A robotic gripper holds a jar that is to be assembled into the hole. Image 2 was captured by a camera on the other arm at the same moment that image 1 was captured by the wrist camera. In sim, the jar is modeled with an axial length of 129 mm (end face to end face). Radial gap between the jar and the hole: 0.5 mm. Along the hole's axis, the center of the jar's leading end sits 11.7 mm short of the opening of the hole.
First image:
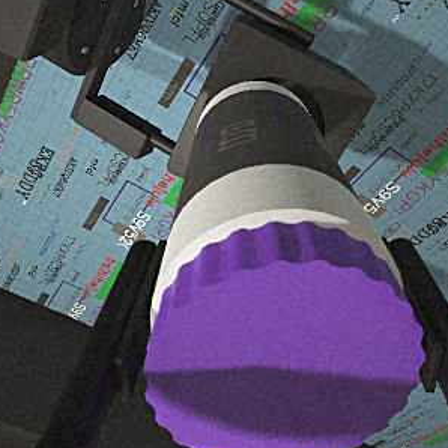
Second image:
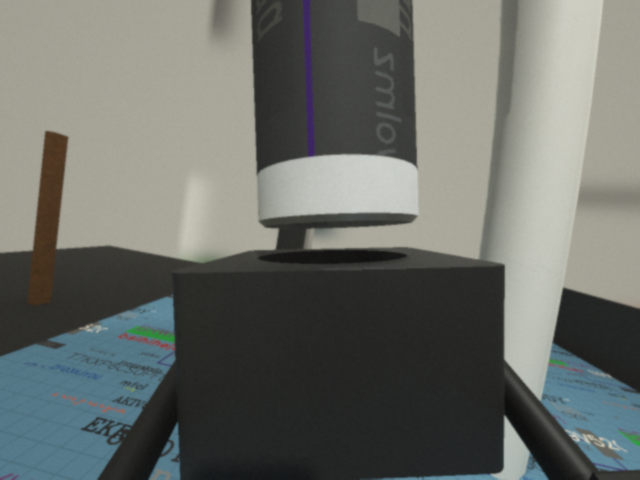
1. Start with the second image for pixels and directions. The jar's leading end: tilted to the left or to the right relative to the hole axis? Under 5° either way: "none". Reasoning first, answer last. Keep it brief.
Leading end at (337, 225)
50 mm back along its center line: (333, 91)
If it were straight, that would be at (335, 89)
The difference has a component of 1.8 px to the left
At about 2.7 px/mm, that's 1.8 / 2.7 = 0.7 mm
Its back end leans asin(0.7 / 50) = 1° that way, so its leading end points to the right
Answer: none

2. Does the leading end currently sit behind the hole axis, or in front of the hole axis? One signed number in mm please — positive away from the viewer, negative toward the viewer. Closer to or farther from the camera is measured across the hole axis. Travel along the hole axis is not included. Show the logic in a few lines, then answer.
The second image: leading end at (337, 225), hole at (331, 255)
The first image: leading end at (255, 136), hole at (269, 131)
Let g be the gap along the axis, d the offset away from the second image's camera, and s the offset to the right in the second image
s ≈ 2.4 mm
In the second image it looks 11.0 mm out along the axis: 1.0 g + 0.09 d = 11.0
In the first image it looks -7.4 mm across the axis (right is positive): 0.78 d - 0.63 s = -7.4
Solving: g = 11.7 mm, d = -7.5 mm
Answer: -7.5

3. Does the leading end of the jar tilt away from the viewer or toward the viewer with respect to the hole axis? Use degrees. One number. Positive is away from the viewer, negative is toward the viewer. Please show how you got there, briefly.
Leading end at (337, 225)
50 mm back along its center line: (333, 91)
If it were straight, that would be at (335, 89)
The difference has a component of 1.7 px away from the viewer
At about 1.42 px/mm, that's 1.7 / 1.42 = 1.2 mm
Its back end leans asin(1.2 / 50) = 1° that way, so its leading end points toward the viewer
Answer: -1
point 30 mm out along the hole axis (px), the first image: (273, 154)
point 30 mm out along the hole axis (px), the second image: (330, 180)
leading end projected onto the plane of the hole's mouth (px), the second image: (338, 256)
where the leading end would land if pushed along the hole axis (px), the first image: (255, 128)

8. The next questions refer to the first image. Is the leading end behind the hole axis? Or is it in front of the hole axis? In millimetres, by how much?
2.5 mm in front

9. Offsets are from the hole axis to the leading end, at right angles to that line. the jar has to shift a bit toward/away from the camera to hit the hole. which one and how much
away, 2.5 mm

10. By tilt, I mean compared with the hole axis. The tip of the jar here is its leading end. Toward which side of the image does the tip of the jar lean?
Left

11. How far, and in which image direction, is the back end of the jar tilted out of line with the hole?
2° to the right
